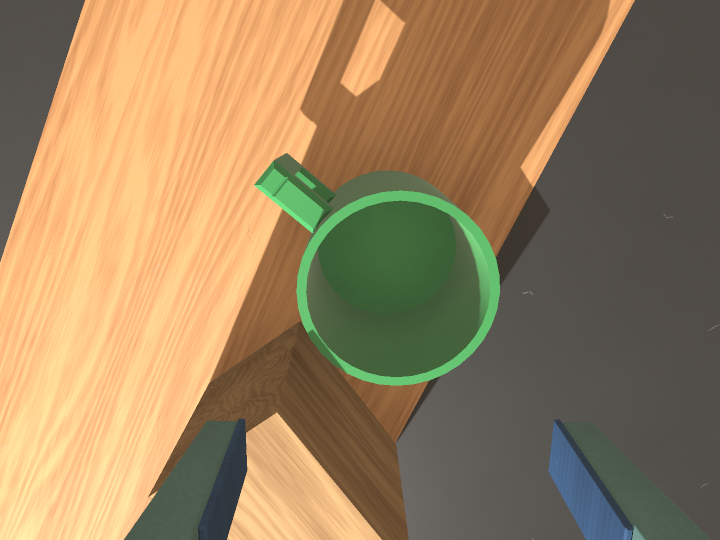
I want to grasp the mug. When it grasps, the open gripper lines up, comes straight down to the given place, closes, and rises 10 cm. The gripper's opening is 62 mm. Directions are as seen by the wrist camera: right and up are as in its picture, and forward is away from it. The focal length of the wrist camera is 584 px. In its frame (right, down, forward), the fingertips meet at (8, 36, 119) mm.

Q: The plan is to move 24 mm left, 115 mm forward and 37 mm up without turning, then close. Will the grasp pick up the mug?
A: Yes.
